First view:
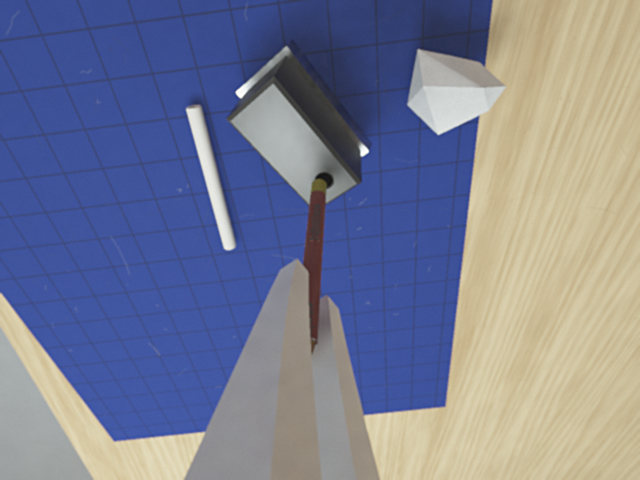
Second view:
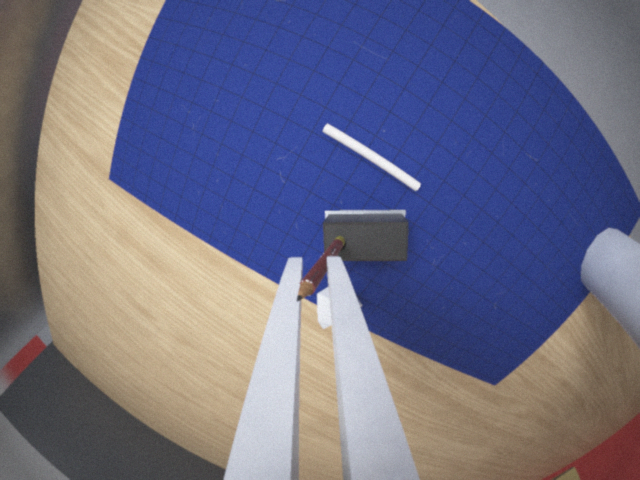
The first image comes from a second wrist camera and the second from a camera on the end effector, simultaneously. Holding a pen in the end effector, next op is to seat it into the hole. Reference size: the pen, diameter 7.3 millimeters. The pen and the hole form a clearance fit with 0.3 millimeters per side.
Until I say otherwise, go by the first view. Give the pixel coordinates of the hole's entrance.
(324, 180)

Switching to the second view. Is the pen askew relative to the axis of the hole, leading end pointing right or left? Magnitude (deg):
5.2 deg right

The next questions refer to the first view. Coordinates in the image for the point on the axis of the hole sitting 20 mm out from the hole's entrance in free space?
(321, 204)

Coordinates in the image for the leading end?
(319, 184)

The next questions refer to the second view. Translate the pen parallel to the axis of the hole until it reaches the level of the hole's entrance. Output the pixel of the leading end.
(340, 240)

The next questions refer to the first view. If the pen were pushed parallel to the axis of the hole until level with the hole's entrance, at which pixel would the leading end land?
(319, 183)

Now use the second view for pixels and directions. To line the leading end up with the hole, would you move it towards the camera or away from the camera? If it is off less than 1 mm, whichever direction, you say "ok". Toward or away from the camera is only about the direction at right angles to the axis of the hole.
away

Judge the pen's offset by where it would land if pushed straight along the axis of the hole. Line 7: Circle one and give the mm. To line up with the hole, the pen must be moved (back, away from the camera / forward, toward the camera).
Back, away from the camera, 2.9 mm

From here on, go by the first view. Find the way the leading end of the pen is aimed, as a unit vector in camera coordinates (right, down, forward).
[0.05, -0.69, 0.72]

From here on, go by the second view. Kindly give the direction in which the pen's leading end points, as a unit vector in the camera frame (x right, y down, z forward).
[0.24, -0.23, 0.94]

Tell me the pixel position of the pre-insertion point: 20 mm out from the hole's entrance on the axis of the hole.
(337, 253)

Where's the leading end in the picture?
(340, 240)

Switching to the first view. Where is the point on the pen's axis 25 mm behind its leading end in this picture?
(316, 218)

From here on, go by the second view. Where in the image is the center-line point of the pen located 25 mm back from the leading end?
(333, 250)

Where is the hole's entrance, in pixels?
(340, 244)

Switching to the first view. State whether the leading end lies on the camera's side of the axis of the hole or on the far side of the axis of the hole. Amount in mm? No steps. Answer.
2.0 mm to the far side

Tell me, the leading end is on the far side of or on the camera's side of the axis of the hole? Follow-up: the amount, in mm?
2.0 mm to the far side
